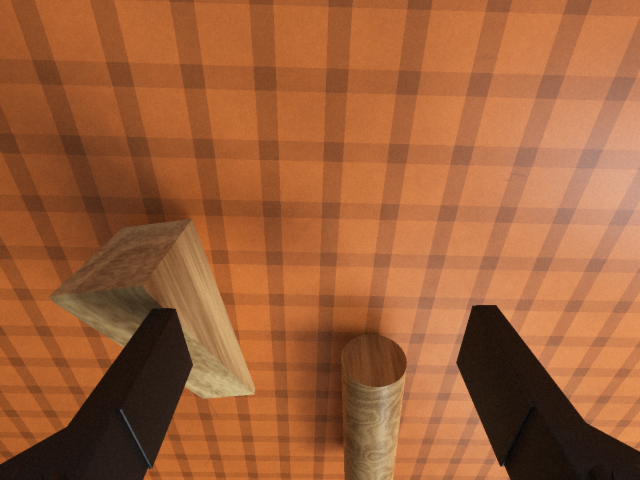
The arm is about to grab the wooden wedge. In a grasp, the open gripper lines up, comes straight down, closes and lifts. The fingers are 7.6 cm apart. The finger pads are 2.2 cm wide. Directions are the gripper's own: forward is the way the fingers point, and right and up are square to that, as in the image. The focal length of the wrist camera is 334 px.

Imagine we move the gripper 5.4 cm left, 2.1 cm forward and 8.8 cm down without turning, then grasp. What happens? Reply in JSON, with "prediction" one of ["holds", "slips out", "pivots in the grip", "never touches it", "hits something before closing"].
{"prediction": "never touches it"}

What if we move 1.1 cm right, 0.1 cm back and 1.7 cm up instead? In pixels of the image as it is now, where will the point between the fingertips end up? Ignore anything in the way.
[370, 291]

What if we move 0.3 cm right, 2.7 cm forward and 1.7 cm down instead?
[330, 315]
